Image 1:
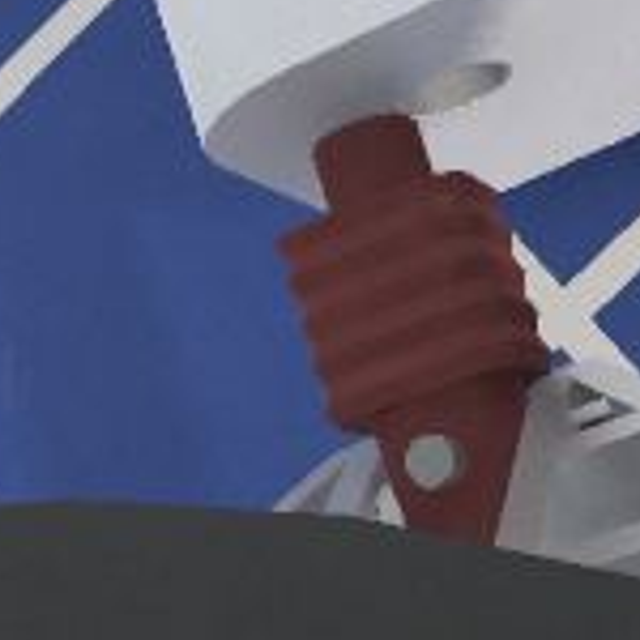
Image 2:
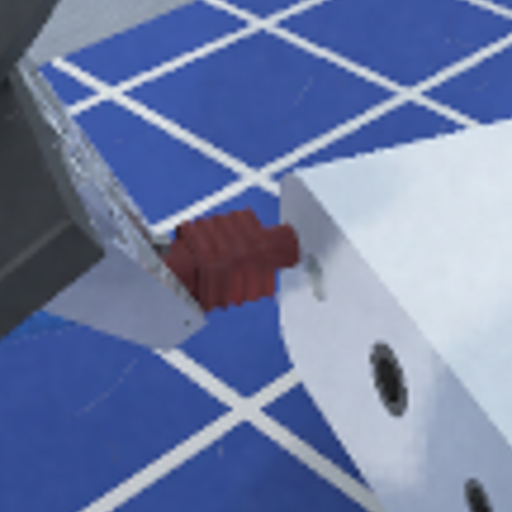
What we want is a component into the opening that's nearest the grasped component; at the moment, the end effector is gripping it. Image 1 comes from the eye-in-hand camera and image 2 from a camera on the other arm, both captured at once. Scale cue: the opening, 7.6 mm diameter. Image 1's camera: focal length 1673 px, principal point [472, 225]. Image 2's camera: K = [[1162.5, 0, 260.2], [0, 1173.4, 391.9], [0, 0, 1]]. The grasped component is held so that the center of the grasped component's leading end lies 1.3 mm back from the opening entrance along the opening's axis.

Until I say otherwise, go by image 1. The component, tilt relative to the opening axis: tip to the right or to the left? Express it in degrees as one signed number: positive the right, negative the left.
2
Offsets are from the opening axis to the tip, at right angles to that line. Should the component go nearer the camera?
No
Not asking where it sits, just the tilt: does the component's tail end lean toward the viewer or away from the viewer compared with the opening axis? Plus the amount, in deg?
0 degrees
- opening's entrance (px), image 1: [454, 90]
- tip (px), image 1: [364, 136]
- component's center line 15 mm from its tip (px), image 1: [434, 361]
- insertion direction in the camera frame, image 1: [-0.33, -0.91, 0.26]
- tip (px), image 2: [292, 244]
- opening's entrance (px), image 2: [315, 277]
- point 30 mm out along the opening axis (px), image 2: [133, 326]
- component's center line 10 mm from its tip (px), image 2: [233, 258]
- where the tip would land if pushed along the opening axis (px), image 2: [300, 242]
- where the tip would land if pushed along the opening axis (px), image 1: [357, 117]
